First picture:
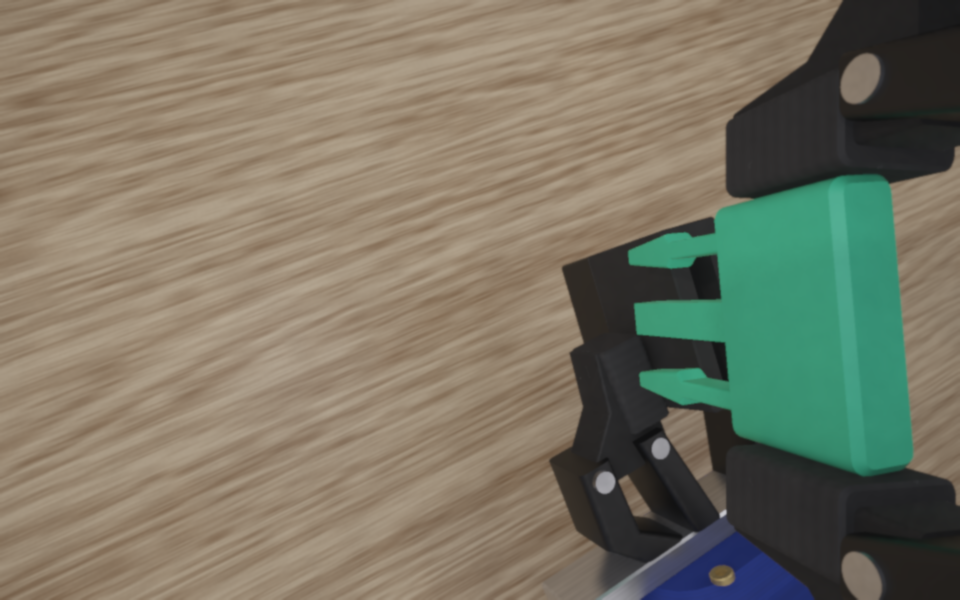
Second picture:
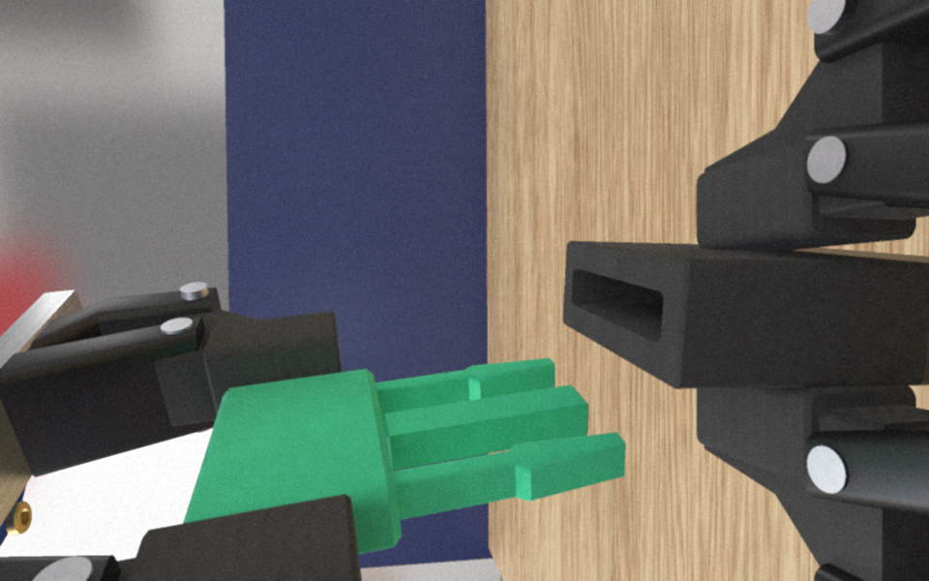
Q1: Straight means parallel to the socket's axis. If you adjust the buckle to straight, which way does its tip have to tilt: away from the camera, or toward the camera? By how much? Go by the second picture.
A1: Toward the camera, 2 degrees
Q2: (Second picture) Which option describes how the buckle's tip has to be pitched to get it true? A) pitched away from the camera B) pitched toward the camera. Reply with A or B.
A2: B
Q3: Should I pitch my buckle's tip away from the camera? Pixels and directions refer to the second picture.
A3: No.
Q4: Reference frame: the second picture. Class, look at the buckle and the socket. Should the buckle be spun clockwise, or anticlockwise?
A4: anticlockwise
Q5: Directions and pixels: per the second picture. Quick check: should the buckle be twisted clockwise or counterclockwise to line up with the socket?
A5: counterclockwise
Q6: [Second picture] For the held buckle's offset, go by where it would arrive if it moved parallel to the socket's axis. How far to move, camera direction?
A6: 7.6 mm toward the camera.
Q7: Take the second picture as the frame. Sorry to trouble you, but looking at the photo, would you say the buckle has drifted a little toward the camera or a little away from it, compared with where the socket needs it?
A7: away
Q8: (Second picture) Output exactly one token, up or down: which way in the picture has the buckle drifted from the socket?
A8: down
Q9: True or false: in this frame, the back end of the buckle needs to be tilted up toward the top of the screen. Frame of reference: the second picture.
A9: True
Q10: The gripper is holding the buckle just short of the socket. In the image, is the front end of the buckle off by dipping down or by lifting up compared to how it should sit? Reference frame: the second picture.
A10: up
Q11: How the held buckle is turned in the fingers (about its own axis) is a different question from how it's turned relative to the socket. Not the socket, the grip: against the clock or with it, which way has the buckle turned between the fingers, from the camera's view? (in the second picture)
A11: against
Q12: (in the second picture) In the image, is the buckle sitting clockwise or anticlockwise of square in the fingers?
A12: anticlockwise
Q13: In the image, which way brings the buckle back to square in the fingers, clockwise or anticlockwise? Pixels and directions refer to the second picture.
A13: clockwise
